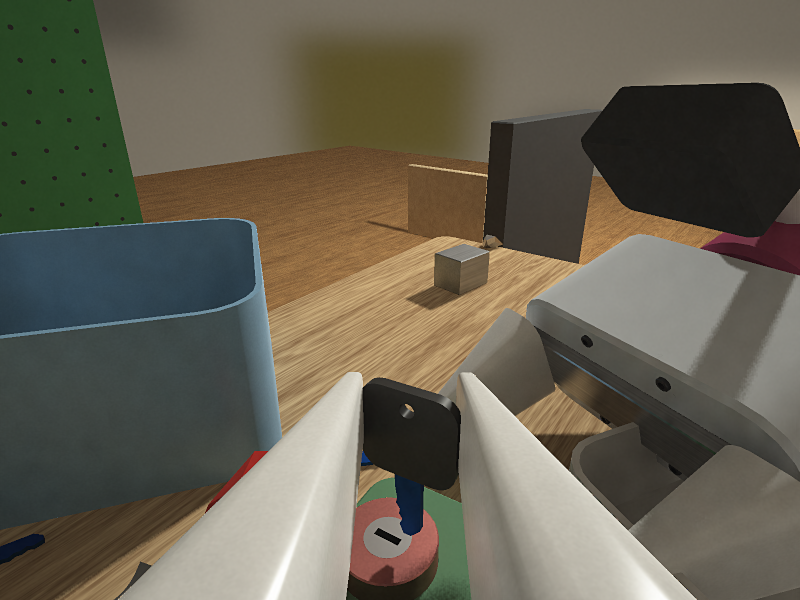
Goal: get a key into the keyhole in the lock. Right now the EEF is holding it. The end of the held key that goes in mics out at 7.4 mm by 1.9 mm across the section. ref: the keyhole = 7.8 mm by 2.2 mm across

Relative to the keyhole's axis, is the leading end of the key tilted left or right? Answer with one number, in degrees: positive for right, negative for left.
0
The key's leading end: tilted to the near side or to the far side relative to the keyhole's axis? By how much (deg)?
0 degrees
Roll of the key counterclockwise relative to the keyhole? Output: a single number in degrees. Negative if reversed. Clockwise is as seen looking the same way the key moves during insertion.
3
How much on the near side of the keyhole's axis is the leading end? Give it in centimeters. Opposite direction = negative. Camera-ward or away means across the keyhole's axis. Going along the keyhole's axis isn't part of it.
0.34
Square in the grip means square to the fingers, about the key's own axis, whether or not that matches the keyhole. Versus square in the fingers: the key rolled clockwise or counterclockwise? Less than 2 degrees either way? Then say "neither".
Clockwise
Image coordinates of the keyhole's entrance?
(387, 536)
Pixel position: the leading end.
(408, 531)
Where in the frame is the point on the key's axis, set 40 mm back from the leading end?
(409, 409)
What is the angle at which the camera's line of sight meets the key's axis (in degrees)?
40 degrees
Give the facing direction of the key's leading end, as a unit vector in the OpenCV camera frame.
[-0.01, 0.91, 0.42]
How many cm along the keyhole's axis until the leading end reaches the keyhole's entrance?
0.58 cm
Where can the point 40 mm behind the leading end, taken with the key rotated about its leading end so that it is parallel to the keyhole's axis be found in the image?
(409, 409)
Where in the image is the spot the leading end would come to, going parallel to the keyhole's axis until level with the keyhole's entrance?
(408, 547)
